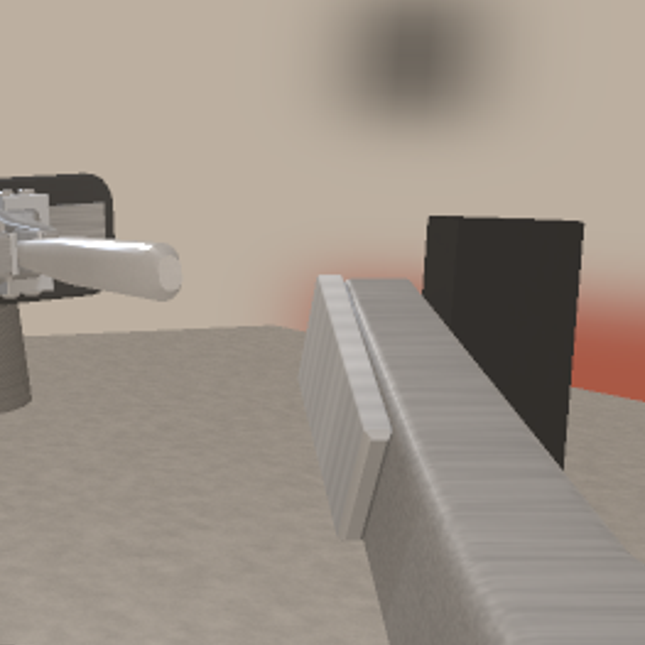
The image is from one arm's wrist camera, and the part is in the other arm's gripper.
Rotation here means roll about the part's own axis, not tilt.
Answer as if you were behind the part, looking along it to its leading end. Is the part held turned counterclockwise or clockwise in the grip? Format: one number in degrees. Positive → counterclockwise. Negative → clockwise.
-5.5
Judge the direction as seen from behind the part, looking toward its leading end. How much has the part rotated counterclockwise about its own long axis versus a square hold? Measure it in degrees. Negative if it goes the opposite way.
-5.5
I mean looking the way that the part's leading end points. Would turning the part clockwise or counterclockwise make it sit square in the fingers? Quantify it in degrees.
counterclockwise, 5.5 degrees
